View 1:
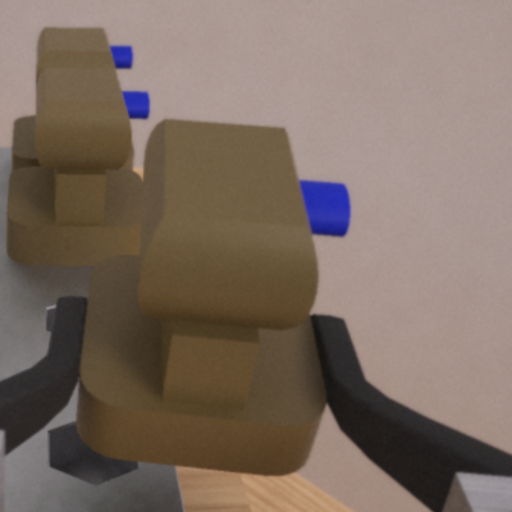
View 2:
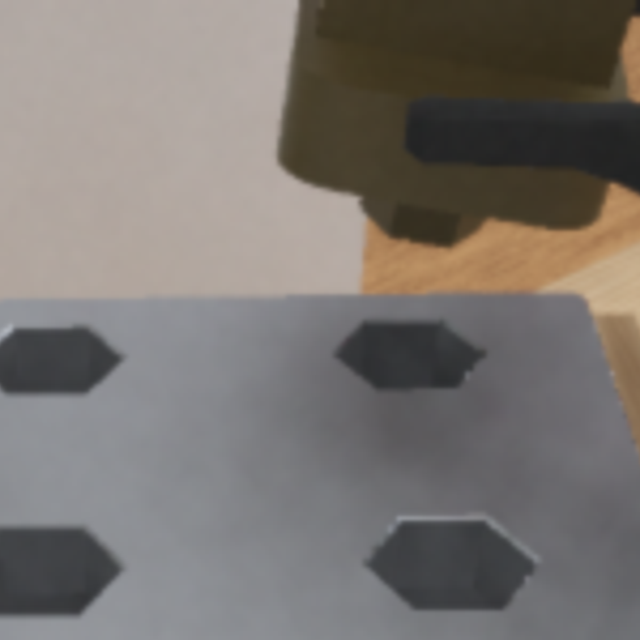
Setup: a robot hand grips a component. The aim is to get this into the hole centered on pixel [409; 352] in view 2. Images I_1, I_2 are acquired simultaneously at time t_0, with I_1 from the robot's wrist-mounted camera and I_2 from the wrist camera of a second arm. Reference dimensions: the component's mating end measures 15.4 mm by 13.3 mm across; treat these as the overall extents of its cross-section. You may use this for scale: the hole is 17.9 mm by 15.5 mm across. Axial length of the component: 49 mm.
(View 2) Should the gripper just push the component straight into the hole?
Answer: Not yet. Tilt the component's back end 8° left, pivoting on its tip. Roll it 7° counterclockwise, as seen from its back end. Shift the component 15 mm closer to the camera. Then push it straight in.
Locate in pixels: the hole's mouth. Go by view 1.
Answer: (92, 448)
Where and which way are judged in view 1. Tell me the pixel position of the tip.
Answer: (182, 418)
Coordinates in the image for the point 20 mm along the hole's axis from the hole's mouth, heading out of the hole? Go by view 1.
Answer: (98, 356)
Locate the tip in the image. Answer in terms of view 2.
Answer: (420, 220)
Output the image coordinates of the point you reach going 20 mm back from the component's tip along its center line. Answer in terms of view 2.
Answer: (462, 42)
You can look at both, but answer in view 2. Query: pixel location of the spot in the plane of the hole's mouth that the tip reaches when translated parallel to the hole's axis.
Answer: (412, 290)
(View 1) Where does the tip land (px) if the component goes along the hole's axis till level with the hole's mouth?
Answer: (177, 457)
